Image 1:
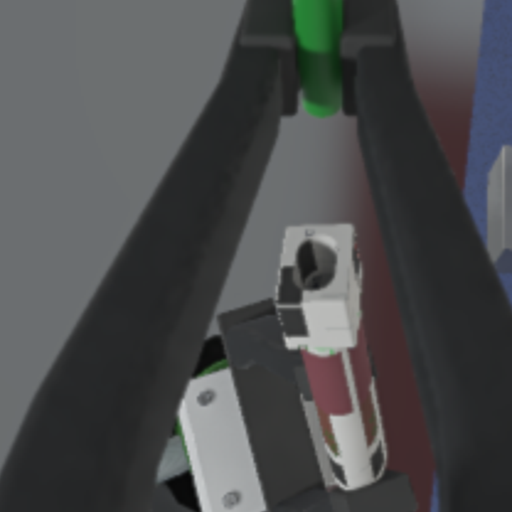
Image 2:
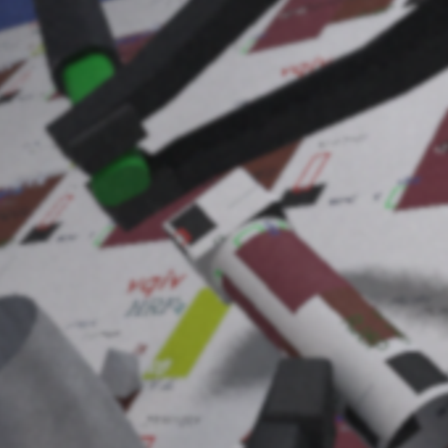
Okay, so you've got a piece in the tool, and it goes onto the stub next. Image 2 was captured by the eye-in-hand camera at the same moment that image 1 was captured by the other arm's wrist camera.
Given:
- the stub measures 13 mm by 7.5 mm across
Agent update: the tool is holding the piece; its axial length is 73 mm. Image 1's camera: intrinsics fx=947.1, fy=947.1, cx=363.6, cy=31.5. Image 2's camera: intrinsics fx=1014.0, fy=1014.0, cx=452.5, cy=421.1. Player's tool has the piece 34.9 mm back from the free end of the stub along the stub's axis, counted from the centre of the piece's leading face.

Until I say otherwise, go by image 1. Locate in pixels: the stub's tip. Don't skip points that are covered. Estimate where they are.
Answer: x=323, y=88
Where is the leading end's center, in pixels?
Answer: x=315, y=262
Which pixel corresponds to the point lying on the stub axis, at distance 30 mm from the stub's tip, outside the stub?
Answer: x=328, y=174
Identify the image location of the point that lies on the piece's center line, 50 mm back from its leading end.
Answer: x=346, y=403
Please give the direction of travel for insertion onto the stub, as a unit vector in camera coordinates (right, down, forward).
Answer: [0.00, -0.64, -0.77]
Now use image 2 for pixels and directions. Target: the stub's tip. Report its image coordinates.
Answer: x=121, y=185
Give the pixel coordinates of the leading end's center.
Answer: x=217, y=219
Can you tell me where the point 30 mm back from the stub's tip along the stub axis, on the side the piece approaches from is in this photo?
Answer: x=142, y=254
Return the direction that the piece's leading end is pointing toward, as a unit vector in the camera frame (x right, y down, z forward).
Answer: [-0.59, -0.57, 0.57]
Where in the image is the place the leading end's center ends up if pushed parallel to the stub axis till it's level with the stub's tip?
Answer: x=185, y=142
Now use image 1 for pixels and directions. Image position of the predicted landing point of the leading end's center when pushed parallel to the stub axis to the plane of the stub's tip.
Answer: x=307, y=170
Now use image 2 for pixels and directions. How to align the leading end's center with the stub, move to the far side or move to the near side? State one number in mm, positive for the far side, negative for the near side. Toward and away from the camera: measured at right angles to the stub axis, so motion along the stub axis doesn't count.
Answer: +5.7
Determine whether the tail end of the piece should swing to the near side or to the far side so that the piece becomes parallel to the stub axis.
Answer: Near side
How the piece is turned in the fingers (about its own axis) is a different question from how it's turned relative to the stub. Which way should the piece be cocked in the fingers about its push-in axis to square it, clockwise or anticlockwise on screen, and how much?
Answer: clockwise, 20.3°
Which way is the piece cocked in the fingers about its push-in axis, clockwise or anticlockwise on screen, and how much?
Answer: anticlockwise, 20.3°
